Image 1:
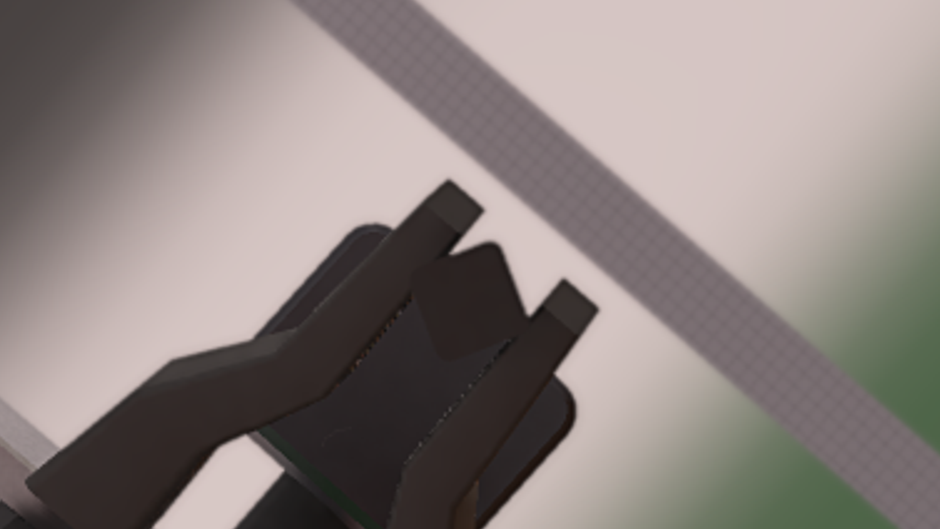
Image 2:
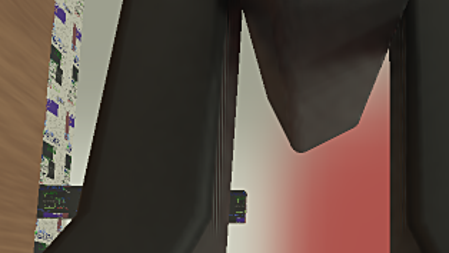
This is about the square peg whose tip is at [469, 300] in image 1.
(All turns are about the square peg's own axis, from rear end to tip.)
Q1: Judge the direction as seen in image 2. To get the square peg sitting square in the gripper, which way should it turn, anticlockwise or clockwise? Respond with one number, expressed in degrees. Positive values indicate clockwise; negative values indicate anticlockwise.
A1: 28
